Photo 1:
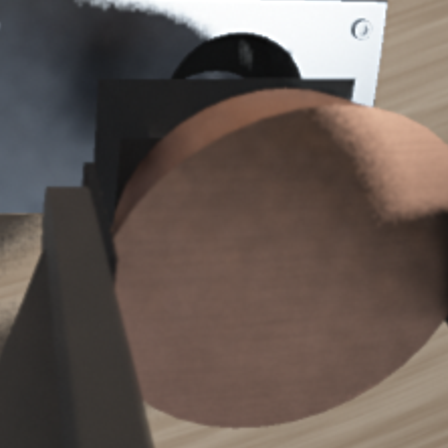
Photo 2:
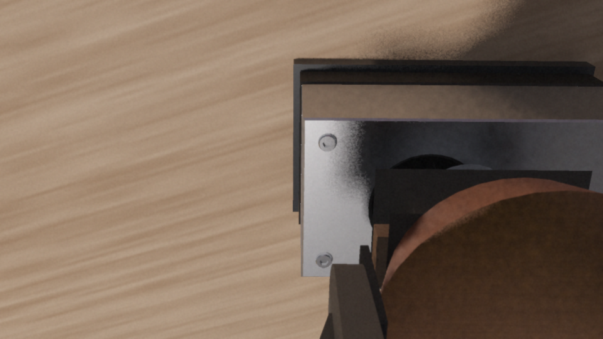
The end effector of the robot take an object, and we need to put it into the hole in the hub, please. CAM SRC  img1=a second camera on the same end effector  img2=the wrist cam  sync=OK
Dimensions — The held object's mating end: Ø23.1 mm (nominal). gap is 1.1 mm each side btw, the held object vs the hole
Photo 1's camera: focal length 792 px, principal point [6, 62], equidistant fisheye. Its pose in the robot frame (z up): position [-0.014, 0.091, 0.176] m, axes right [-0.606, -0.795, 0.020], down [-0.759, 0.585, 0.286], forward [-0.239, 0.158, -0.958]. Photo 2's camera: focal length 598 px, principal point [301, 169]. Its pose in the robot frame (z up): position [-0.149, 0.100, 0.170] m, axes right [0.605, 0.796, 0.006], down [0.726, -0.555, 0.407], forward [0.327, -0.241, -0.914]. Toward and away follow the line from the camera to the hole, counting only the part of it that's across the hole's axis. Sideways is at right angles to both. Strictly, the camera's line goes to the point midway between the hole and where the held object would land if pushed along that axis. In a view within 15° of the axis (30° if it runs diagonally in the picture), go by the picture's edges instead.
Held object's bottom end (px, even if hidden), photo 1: [200, 119]
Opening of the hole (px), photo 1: [235, 103]
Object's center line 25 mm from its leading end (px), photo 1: [240, 185]
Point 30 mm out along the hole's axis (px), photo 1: [292, 171]
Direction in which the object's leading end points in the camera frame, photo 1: [-0.03, -0.34, 0.94]
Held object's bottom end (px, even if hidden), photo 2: [457, 201]
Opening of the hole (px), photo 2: [425, 207]
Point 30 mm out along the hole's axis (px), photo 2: [457, 281]
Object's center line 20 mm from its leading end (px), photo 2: [481, 241]
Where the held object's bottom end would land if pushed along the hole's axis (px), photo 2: [456, 198]
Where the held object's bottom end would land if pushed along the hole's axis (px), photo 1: [198, 116]
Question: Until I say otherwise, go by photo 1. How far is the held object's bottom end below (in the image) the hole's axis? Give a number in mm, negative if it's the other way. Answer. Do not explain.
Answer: 2.3
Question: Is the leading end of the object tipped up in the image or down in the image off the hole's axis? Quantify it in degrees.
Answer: 3.2 degrees up
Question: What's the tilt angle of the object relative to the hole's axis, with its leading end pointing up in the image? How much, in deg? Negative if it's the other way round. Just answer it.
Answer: 3.2
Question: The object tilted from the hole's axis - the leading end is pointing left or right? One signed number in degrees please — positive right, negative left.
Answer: -0.5
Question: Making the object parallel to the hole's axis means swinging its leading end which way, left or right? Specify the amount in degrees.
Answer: 0.5 degrees right
